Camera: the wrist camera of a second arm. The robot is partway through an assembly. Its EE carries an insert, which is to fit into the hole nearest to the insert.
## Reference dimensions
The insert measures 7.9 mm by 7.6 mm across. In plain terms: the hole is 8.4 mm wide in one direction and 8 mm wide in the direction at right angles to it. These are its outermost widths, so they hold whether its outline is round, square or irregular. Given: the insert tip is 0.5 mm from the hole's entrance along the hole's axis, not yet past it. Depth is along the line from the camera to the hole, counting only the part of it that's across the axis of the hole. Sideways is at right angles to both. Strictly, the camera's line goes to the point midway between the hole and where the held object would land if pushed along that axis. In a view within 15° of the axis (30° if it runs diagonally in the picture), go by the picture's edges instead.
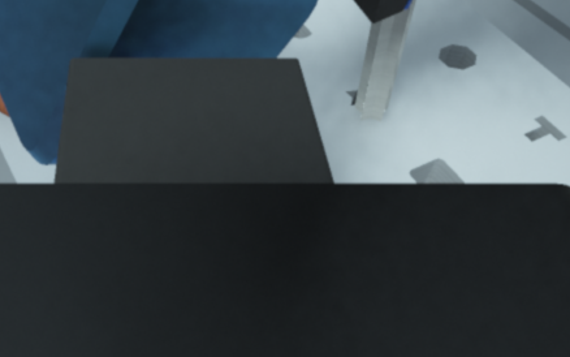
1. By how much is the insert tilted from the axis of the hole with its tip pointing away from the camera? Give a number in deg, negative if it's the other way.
-1

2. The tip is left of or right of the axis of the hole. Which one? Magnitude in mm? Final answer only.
3.3 mm right

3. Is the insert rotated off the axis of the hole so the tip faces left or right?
right

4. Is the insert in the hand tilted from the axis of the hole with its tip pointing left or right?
right

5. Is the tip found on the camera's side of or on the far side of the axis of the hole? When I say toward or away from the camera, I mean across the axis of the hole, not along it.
camera's side

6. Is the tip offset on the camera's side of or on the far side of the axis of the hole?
camera's side

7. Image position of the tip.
(371, 111)

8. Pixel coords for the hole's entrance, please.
(361, 96)

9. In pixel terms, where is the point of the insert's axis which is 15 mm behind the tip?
(381, 65)

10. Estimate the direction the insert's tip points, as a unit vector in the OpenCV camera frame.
[0.16, 0.56, 0.82]

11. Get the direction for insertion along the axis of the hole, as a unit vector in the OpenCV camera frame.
[0.10, 0.52, 0.85]

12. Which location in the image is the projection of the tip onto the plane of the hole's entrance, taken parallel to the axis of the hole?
(370, 112)

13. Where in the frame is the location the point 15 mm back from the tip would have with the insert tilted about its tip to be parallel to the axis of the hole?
(386, 66)
